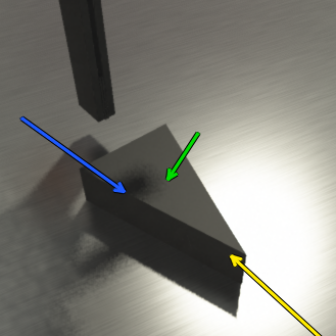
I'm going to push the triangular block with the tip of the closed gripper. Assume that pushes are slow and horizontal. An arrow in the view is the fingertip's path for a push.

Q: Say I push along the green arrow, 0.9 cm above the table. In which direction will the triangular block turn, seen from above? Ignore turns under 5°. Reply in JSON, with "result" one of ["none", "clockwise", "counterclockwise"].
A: {"result": "counterclockwise"}
